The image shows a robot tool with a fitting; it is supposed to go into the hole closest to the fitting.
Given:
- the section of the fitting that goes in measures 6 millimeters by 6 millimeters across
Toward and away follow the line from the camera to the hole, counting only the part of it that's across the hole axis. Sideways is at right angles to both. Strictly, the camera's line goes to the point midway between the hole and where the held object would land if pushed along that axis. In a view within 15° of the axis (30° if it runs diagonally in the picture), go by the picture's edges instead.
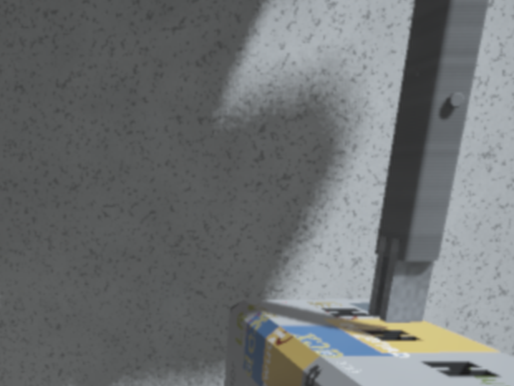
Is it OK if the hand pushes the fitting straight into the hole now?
Yes. It's lined up and straight, so push it straight in.
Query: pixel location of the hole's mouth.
[391, 335]
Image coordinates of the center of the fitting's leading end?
[394, 318]
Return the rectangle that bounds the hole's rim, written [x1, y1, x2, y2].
[363, 330, 422, 340]
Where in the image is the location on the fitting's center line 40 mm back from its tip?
[442, 42]
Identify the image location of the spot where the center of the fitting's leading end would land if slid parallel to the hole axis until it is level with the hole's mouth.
[391, 335]
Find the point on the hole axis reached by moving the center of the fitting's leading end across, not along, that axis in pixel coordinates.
[394, 318]
